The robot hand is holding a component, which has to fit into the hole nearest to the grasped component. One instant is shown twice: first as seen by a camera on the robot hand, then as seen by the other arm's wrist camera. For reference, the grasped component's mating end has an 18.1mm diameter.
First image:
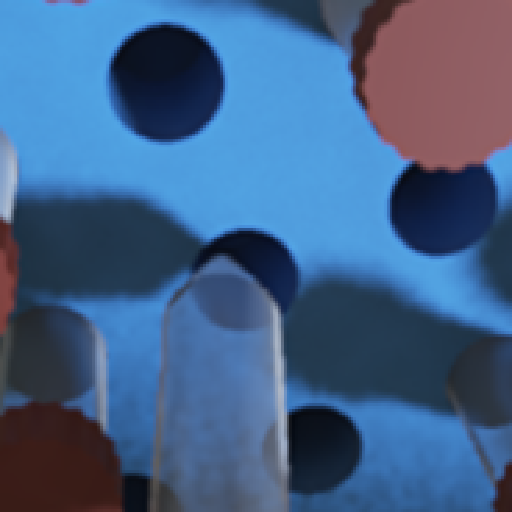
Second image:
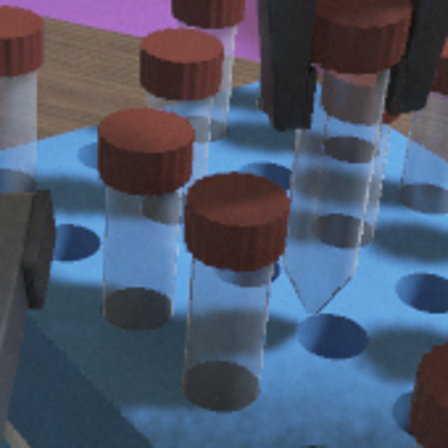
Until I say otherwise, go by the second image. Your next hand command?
Tilt the component's rear end 12° further from the camera, pivoting on its tip. Shift the component 6 mm to the right and 2 mm nearer to the camera. Then push it straight in.
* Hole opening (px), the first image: (244, 280)
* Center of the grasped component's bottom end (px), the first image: (221, 268)
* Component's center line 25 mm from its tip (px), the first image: (221, 356)
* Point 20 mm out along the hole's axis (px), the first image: (256, 327)
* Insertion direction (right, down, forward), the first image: [-0.08, -0.49, 0.87]
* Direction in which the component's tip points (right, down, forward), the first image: [0.00, -0.65, 0.76]
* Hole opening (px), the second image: (332, 336)
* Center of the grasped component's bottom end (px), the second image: (312, 307)
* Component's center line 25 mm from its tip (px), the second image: (322, 237)
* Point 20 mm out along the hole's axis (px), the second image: (341, 271)
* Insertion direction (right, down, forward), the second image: [-0.09, 0.87, 0.49]
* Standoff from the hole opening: 6 mm
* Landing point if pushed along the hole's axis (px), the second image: (309, 326)
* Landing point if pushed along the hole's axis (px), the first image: (218, 255)
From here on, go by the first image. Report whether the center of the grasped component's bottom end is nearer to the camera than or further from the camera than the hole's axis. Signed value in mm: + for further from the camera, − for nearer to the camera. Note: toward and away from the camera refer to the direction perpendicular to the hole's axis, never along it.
-6
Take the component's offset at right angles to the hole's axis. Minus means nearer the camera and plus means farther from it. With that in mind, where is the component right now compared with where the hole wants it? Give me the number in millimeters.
-6 mm
